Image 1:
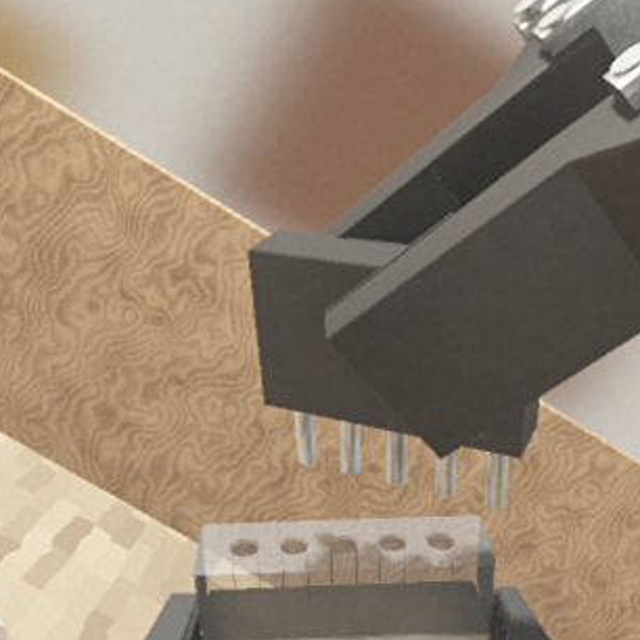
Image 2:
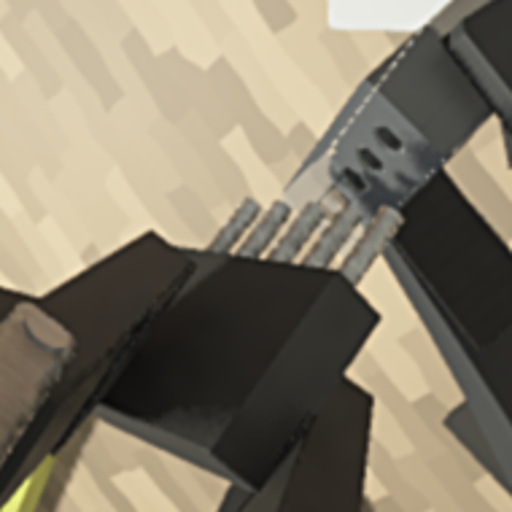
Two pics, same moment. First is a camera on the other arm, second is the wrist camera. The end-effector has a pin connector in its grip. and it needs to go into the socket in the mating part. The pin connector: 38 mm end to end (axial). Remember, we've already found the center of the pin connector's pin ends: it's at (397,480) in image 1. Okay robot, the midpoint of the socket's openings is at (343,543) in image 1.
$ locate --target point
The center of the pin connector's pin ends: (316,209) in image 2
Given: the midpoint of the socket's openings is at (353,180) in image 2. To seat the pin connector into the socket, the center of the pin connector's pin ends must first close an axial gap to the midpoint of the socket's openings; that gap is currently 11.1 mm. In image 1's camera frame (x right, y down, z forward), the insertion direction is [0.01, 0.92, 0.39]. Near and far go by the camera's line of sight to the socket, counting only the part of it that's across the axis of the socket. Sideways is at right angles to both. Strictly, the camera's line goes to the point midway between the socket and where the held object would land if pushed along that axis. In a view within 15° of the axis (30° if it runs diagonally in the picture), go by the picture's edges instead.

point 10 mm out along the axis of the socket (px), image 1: (343,489)
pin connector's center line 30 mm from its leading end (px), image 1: (394,307)
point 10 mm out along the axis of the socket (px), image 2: (308,225)
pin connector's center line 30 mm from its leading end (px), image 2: (185,386)
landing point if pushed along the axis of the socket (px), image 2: (368,157)
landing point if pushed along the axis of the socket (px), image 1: (396,540)

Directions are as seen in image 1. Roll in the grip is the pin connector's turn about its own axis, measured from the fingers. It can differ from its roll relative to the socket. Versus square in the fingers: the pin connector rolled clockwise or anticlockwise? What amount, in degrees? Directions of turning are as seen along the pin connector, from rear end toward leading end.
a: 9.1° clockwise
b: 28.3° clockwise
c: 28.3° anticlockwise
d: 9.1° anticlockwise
b

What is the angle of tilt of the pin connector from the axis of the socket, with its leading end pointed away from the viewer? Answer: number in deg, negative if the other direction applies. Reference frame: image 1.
7.9

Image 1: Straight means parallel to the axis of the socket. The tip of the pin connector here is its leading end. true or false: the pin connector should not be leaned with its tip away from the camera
true

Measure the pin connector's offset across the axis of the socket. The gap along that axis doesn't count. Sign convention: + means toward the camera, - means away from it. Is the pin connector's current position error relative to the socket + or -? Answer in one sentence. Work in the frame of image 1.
The error is -.

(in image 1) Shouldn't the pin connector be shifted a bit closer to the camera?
Yes

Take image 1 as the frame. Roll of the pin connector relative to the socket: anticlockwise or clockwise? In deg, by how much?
clockwise, 28.4°

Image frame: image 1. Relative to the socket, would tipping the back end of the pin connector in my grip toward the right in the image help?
Yes

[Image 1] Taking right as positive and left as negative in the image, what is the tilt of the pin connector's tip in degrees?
2.0°
